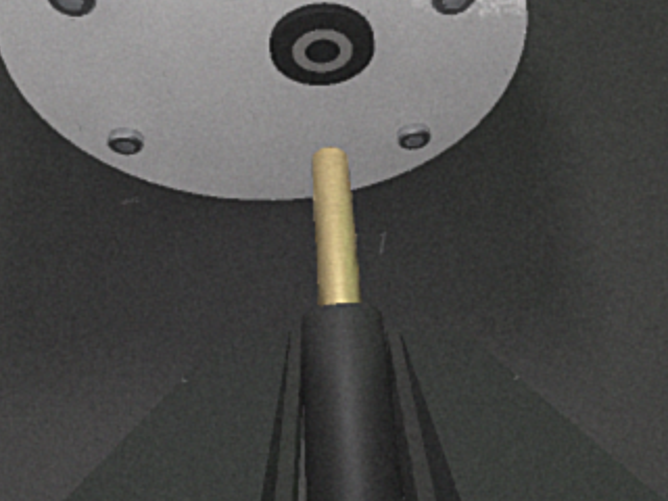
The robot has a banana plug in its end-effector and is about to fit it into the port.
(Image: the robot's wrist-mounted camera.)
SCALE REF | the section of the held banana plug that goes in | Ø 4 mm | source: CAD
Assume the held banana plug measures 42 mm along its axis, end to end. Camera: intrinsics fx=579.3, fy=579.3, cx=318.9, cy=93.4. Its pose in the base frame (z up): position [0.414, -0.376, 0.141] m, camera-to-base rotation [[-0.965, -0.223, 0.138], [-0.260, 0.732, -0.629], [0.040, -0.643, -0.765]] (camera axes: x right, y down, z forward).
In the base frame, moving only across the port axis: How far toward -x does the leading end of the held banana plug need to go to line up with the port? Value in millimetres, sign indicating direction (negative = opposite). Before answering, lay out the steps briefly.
Move to the right ≈ 0.1 mm, along [-0.95, -0.31, 0.09]
Move away from the viewer ≈ -2.0 mm, along [-0.09, -0.03, -1.00]
x: 0.1 × -0.95 + -2.0 × -0.09 = 0.1 mm
Answer: -0.1
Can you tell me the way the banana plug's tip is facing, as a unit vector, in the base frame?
[0.31, -0.95, -0.01]
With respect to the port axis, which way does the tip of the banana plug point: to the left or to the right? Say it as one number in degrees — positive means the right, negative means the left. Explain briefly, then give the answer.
Tip at (329, 153)
30 mm back along its center line: (353, 474)
If it were straight, that would be at (352, 475)
The difference has a component of 0.5 px to the right
At about 12.9 px/mm, that's 0.5 / 12.9 = 0.0 mm
Its back end leans asin(0.0 / 30) = 0° that way
Answer: 0
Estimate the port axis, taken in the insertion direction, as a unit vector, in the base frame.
[0.31, -0.95, 0.00]
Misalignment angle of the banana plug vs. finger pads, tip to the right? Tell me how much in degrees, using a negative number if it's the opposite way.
-3
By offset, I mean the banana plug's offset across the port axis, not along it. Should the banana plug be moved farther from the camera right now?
No
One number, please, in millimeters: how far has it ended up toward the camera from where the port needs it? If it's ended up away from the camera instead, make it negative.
-2.0 mm
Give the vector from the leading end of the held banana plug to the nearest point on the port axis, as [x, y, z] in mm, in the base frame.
[0.1, 0.0, 2.0]
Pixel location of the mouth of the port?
(322, 51)
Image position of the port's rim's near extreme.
(321, 38)
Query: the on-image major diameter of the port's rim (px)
36
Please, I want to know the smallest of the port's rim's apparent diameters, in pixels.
25
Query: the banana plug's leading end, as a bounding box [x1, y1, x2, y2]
[316, 146, 341, 160]
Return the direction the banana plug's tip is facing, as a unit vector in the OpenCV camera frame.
[-0.05, -0.76, 0.65]
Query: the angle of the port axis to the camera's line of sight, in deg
46
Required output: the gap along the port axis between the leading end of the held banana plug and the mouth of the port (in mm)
13.9
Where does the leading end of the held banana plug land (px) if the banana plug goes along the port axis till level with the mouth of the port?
(322, 62)
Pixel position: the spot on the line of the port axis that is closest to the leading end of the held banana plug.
(329, 143)
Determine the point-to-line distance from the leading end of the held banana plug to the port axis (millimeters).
2.0
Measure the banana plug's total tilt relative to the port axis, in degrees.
0
